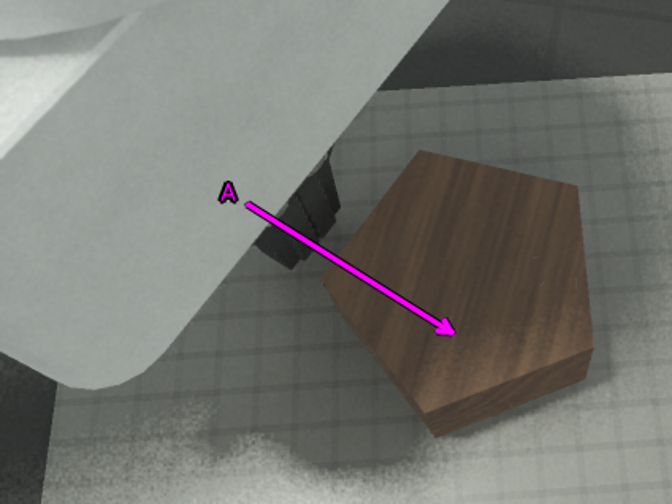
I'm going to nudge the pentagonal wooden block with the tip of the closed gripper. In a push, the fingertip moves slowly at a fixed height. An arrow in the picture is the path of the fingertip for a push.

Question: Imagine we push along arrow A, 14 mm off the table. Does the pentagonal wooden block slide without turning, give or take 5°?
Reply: No

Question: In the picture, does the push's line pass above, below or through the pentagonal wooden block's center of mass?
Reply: Below it

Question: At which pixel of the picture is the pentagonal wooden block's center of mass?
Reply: [470, 291]

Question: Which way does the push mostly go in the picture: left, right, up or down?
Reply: right

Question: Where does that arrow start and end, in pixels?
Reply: From [248, 204] to [451, 332]
